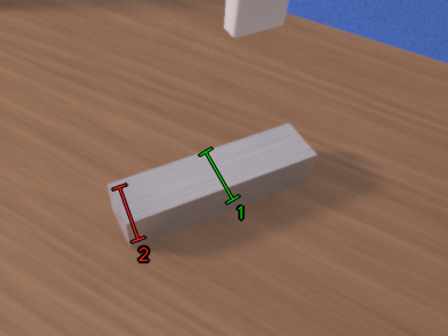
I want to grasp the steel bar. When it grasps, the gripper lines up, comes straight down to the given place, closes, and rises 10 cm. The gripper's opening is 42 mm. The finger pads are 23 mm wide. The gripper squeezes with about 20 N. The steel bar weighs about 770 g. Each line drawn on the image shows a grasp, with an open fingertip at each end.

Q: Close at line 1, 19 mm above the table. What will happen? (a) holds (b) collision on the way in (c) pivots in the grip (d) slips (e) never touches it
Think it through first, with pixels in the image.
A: Open fingertips: [205, 151] and [232, 199]
Way in: clear.
The fingers overlap it by 5 mm from their tips.
Width at the pads: 33 mm
Once gripped, the pads press on it head-on.
Weight: about 770 g
Center of mass: [214, 182], 2 mm horizontally from the middle of where it's gripped
The pads can hold that.
Answer: a
